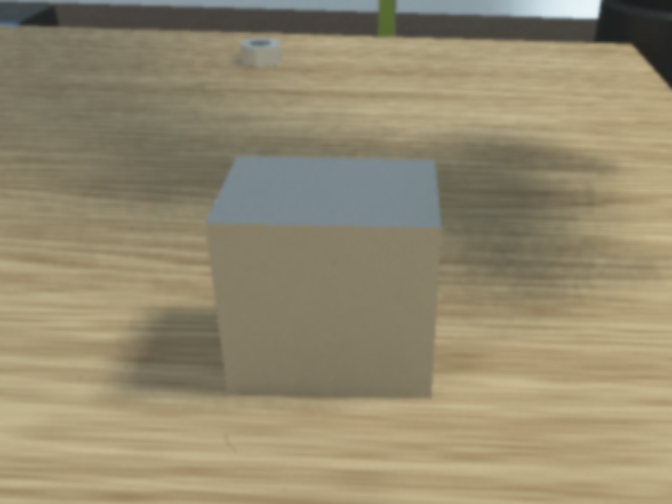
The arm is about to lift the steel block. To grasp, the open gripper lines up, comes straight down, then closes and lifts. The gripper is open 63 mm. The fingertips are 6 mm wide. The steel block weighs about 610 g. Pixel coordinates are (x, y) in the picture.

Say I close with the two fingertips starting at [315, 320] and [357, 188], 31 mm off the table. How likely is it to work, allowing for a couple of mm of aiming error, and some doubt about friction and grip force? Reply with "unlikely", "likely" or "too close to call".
likely
